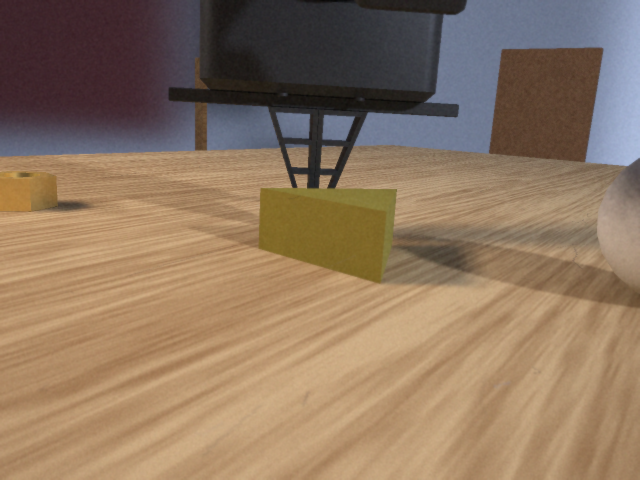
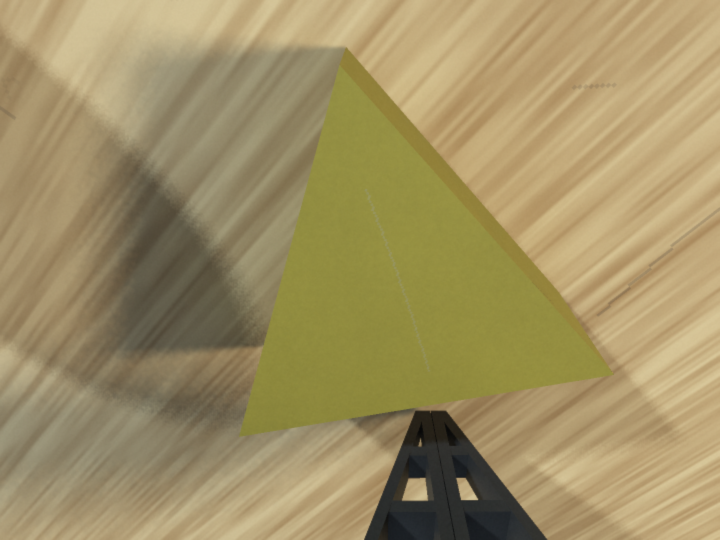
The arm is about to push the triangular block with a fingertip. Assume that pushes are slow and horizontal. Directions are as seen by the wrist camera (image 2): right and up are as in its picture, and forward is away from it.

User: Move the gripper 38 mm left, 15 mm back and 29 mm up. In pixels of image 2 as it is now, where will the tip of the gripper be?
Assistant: (247, 293)

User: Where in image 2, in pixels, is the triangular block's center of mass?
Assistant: (393, 276)

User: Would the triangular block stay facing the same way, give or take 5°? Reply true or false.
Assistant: false
